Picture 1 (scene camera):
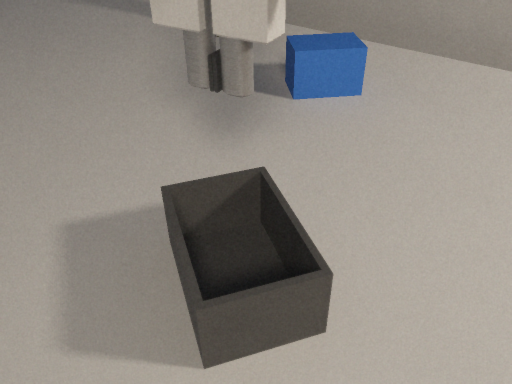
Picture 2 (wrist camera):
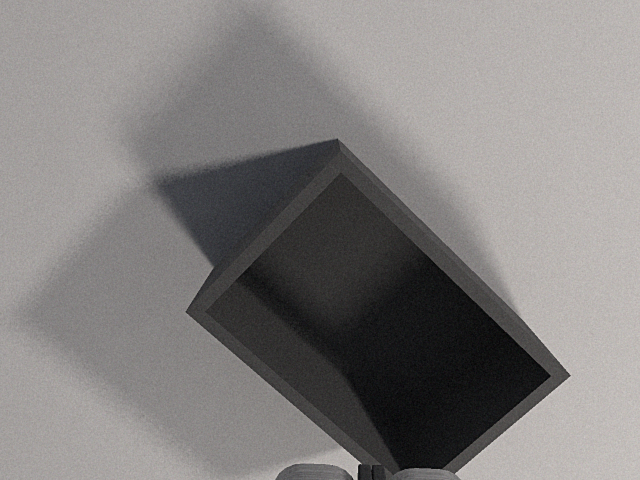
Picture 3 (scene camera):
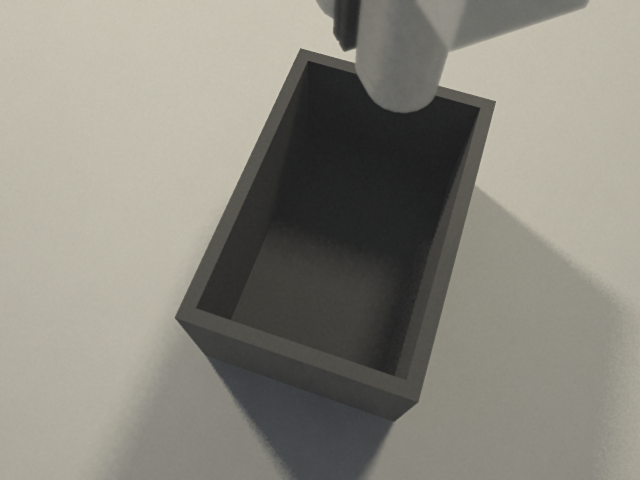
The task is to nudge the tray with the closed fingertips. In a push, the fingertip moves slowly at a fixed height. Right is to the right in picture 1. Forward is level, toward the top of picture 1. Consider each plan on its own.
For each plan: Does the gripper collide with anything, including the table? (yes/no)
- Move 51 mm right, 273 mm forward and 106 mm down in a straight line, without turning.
yes
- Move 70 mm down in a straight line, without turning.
no
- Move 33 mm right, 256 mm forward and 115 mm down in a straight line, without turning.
yes
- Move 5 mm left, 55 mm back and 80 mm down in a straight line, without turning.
yes
